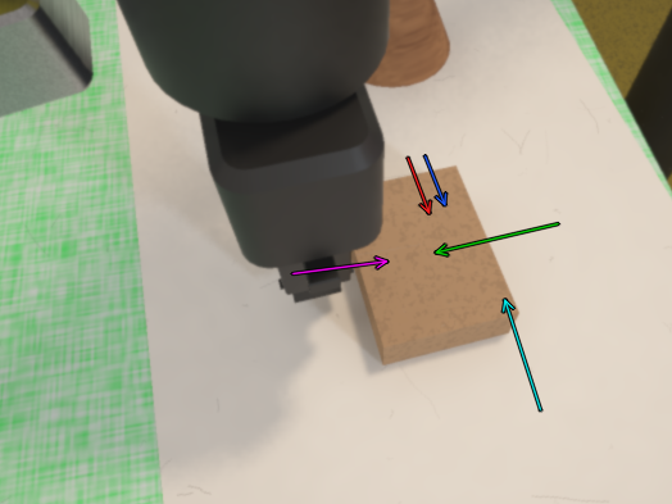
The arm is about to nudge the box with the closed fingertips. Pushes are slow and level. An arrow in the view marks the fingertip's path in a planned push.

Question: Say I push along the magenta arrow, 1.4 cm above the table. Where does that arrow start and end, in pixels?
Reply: From (292, 273) to (386, 261)

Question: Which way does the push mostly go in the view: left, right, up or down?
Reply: right

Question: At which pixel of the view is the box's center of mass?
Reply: (421, 261)

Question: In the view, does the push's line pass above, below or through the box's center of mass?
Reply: Through it

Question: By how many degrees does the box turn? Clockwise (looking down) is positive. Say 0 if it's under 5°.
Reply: 0
